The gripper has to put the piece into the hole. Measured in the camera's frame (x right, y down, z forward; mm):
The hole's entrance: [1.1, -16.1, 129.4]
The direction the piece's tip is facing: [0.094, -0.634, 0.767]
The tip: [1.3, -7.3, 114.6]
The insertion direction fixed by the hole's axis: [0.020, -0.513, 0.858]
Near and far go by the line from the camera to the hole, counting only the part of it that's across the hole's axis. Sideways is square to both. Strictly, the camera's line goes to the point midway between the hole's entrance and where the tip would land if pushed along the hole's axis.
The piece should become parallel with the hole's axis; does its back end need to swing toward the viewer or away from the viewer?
toward

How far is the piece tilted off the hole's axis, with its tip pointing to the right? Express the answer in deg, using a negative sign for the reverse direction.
4

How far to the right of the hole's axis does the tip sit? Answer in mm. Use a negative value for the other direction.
0.5
